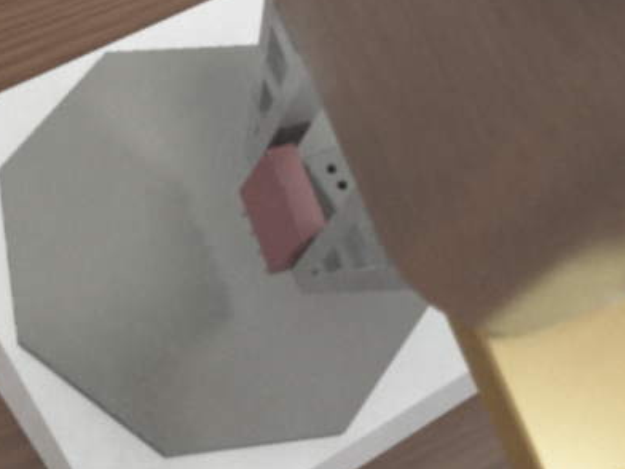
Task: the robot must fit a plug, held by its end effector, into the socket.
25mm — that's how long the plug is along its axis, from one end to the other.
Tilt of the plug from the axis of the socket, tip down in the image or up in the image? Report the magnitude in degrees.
2° up
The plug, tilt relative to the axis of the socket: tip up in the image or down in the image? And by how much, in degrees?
2° up
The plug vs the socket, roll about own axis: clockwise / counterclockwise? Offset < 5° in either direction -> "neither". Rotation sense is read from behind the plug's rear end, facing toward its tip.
clockwise
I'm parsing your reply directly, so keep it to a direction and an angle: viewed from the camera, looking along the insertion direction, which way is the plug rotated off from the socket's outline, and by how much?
clockwise 11°
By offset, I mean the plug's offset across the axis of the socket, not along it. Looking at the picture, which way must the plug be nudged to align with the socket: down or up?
Up
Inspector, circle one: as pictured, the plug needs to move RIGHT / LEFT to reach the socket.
Right
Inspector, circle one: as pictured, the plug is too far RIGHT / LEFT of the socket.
Left
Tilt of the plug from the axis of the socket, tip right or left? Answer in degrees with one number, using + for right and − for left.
-1
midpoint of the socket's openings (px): [348, 193]
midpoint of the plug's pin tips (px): [256, 242]
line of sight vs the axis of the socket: 29°
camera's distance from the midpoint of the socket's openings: 20.6 cm
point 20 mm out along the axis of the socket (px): [387, 144]
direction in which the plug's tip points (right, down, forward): [-0.20, 0.31, 0.93]
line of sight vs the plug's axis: 23°
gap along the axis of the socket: 0.0004 m
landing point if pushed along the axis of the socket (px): [255, 243]
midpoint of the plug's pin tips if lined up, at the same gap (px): [348, 192]
